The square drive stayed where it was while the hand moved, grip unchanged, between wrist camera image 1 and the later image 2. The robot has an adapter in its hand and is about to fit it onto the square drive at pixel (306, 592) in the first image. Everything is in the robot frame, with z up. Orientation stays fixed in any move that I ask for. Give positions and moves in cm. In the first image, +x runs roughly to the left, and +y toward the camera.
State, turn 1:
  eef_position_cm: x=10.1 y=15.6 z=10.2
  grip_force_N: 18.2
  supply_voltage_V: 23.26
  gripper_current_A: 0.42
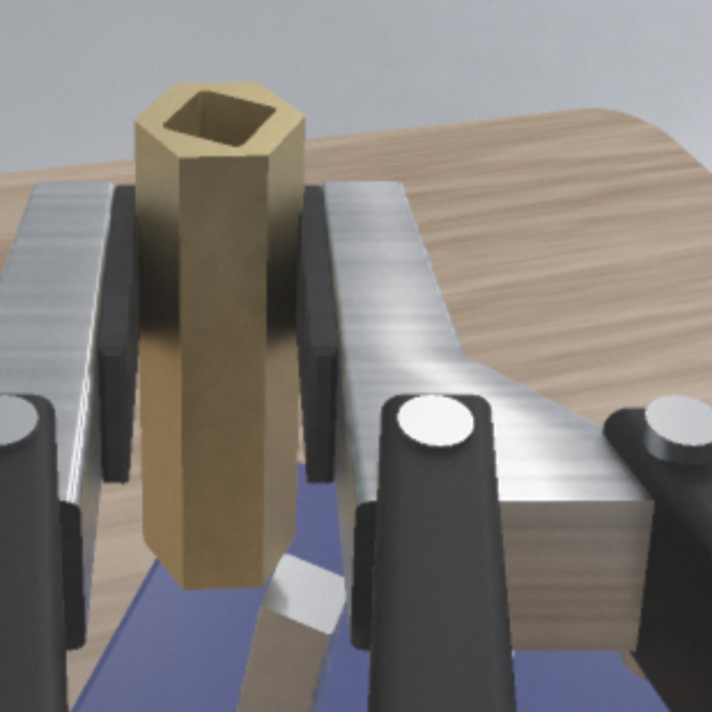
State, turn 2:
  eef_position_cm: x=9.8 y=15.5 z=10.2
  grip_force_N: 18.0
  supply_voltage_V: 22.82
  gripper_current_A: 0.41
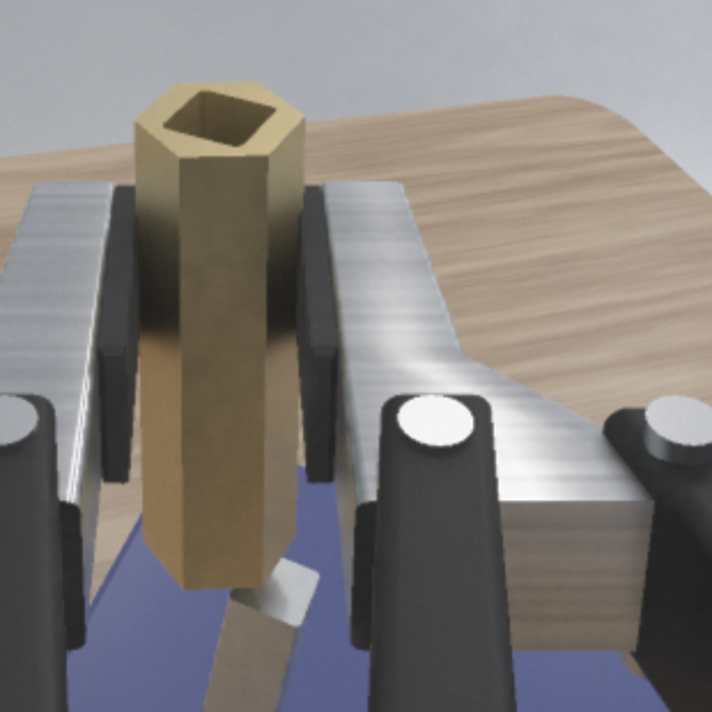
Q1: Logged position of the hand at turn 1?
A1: x=10.1 y=15.6 z=10.2
